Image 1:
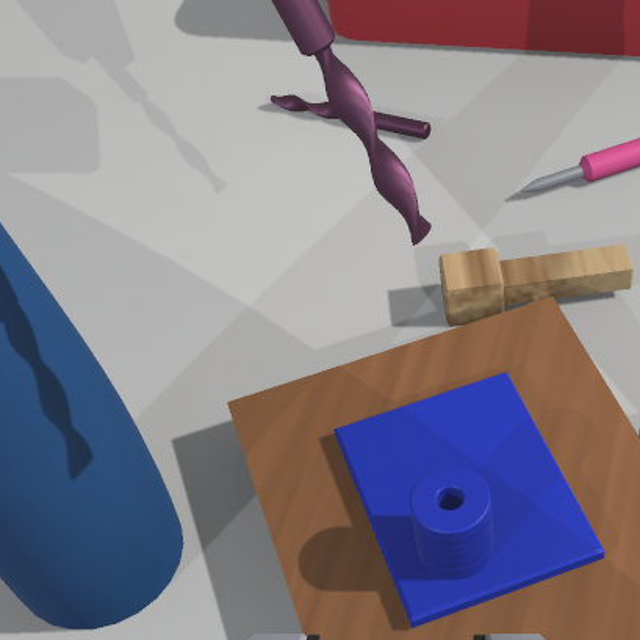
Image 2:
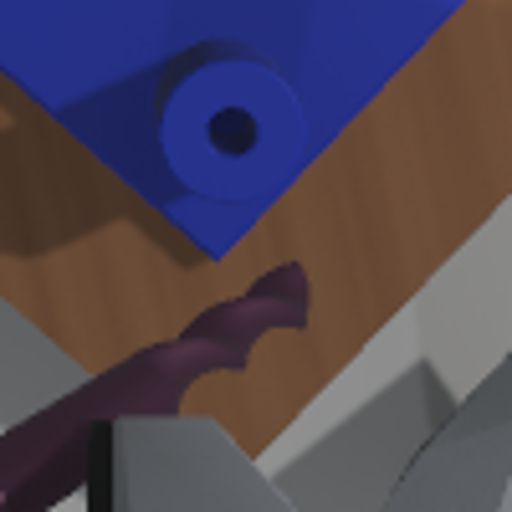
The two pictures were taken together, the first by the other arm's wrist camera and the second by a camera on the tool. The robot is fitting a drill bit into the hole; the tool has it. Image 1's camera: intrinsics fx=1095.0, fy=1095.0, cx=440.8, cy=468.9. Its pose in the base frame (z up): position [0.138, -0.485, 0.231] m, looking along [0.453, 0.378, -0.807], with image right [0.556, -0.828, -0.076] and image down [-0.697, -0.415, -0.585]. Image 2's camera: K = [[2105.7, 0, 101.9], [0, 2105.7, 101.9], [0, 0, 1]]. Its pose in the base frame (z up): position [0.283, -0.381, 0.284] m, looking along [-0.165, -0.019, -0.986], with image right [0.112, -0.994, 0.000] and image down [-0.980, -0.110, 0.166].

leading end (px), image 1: [421, 234]
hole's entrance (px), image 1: [449, 497]
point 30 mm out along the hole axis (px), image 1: [438, 408]
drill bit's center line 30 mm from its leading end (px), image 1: [328, 62]
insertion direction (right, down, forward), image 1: [0.08, 0.58, 0.81]
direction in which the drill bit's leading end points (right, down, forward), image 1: [0.43, 0.68, 0.59]
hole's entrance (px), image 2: [231, 132]
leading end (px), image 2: [296, 293]
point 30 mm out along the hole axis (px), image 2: [249, 185]
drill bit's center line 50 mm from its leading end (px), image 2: [28, 470]
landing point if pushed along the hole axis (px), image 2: [239, 133]
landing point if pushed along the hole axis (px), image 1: [453, 499]

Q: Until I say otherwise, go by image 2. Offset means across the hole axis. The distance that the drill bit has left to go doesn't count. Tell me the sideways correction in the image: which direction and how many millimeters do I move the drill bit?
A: Left, 0.9 mm

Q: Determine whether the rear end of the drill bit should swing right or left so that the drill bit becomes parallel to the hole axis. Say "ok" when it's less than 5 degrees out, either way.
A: right

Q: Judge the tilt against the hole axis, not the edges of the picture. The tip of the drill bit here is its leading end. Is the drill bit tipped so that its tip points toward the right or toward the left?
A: Its tip points toward the right.

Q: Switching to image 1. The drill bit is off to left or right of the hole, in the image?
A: Right

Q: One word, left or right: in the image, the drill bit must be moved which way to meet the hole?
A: left
